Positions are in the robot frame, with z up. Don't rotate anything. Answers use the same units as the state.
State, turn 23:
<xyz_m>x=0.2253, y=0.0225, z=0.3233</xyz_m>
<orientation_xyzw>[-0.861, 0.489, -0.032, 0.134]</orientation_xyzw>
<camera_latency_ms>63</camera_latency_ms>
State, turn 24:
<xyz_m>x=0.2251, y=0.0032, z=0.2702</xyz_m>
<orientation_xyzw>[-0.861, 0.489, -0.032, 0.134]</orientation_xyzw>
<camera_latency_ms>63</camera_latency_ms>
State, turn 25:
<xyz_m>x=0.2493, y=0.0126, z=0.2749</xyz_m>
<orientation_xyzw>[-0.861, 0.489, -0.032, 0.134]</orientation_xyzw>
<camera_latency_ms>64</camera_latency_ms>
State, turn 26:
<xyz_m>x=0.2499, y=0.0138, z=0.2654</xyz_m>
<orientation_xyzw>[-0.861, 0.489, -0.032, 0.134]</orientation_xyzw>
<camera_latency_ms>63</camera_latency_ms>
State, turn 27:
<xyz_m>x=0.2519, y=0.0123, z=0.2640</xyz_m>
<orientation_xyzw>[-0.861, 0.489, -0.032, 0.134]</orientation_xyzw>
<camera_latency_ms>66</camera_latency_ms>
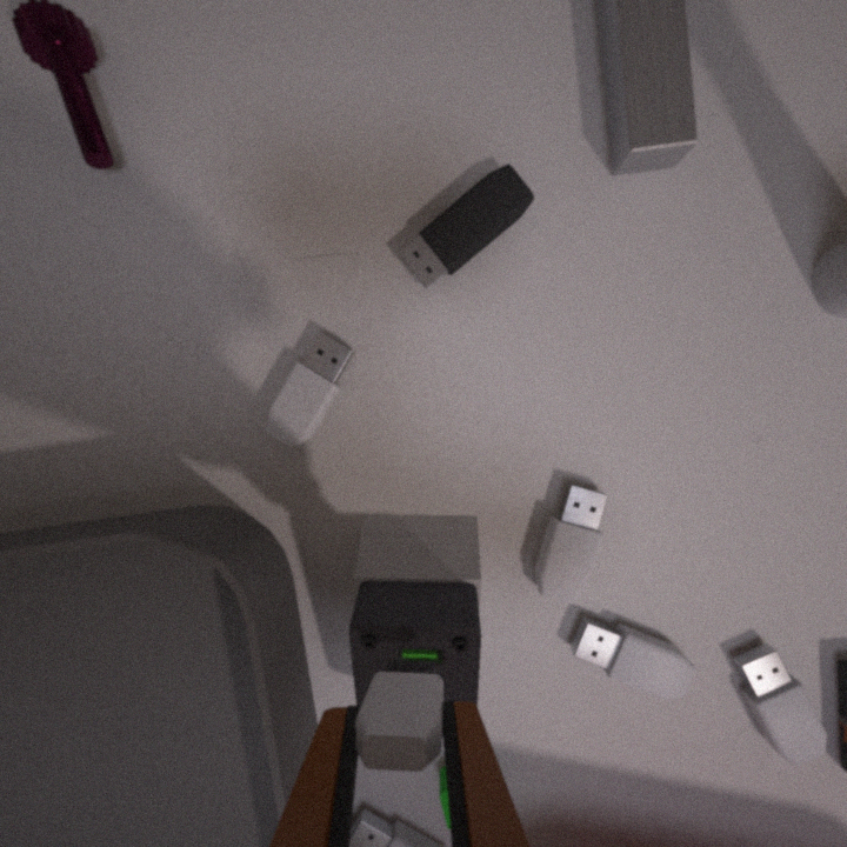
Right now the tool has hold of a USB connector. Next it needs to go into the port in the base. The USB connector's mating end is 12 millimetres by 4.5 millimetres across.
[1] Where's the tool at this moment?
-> x=0.2519, y=0.0123, z=0.2640
